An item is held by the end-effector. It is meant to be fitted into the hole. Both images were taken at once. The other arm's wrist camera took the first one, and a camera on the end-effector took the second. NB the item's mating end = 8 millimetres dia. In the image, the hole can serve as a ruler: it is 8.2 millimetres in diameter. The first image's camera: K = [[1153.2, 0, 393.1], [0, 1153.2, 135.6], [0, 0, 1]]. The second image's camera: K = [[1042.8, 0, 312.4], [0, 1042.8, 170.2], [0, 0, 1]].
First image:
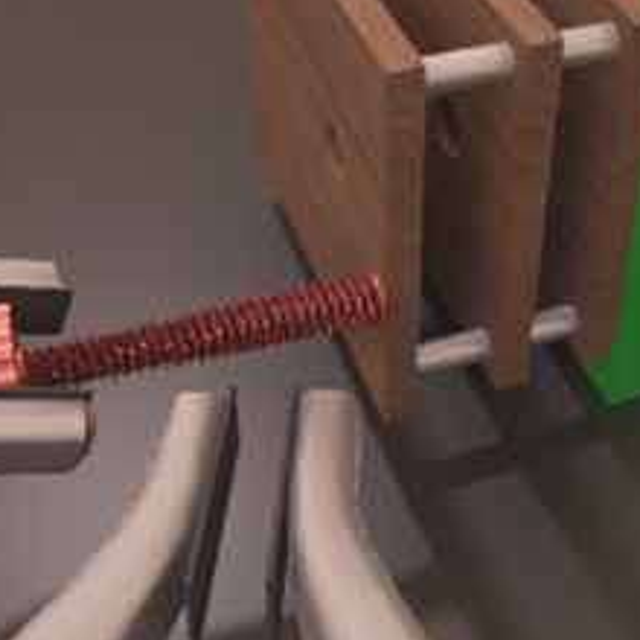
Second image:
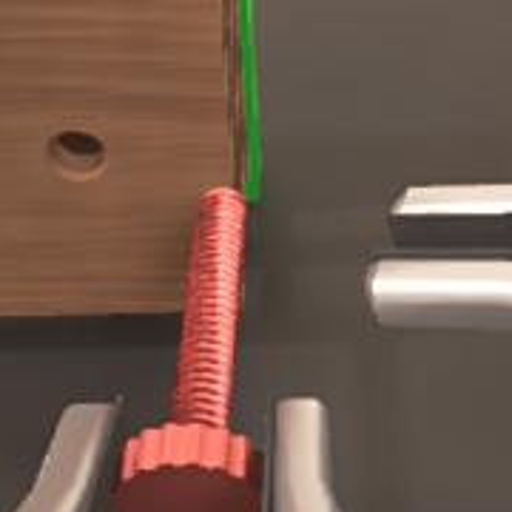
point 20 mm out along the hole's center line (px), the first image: (204,178)
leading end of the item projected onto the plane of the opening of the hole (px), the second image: (223,203)

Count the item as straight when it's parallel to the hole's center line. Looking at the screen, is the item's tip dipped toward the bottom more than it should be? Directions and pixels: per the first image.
Yes

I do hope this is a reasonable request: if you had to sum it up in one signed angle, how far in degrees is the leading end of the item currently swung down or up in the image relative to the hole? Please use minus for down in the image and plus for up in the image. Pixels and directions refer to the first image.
-2°
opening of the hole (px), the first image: (332,151)
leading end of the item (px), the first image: (379,297)
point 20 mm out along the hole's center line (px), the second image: (55,247)
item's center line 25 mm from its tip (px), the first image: (207,334)
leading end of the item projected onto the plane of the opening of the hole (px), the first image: (381,296)
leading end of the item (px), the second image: (223,205)

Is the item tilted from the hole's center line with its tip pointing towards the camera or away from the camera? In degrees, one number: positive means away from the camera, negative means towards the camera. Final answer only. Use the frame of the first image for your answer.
-1
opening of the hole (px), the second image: (76,156)
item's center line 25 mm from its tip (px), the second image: (210,320)

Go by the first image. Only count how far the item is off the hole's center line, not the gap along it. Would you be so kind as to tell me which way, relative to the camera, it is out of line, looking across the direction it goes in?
Toward the camera

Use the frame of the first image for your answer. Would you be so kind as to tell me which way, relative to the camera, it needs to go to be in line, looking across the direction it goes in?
Away from the camera
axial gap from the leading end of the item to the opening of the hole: 0.3 mm
